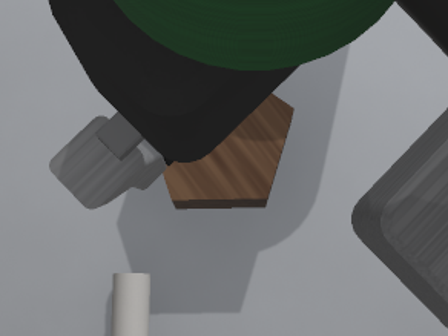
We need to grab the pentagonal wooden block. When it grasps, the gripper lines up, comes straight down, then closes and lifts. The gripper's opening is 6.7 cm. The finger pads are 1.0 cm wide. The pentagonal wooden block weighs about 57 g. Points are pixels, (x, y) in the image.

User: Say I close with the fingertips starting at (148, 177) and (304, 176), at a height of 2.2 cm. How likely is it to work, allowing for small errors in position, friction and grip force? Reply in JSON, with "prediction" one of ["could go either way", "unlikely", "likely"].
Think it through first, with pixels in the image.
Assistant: Way in: clear.
The fingers overlap it by 1.3 cm from their tips.
Width at the pads: 4.9 cm
Once gripped, the pads press on it about 20° from head-on.
Weight: about 57 g
Center of mass: (219, 141), 1.6 cm horizontally from the middle of where it's gripped
The pads can hold that.
Answer: {"prediction": "likely"}
